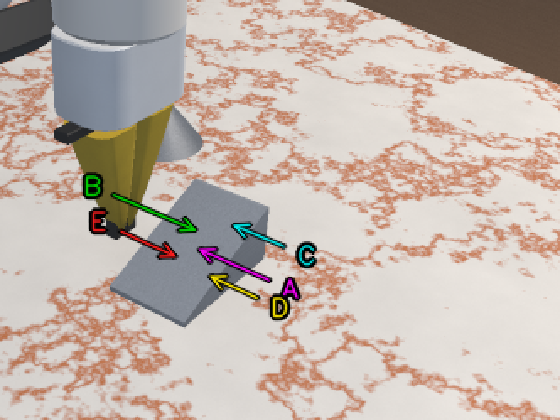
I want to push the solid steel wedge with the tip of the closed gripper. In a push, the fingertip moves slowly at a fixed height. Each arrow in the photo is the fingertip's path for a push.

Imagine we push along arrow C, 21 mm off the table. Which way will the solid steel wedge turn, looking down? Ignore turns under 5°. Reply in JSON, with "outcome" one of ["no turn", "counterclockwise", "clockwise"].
{"outcome": "counterclockwise"}
